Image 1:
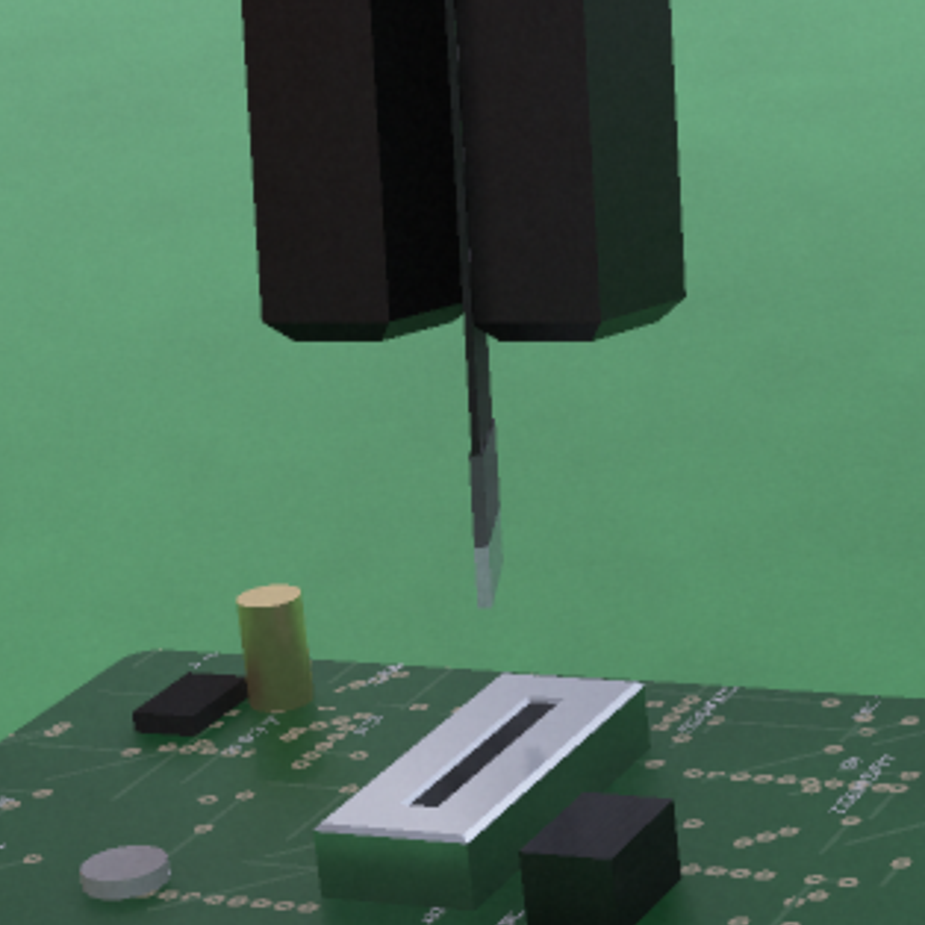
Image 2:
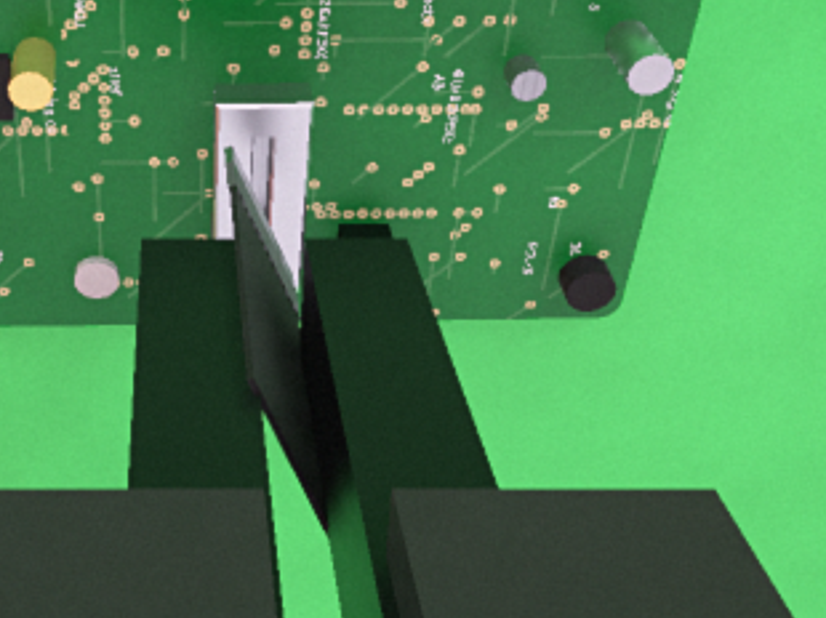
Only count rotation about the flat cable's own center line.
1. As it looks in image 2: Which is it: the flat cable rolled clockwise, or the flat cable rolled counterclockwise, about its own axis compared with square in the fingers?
Counterclockwise
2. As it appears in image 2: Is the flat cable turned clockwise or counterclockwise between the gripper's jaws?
Counterclockwise
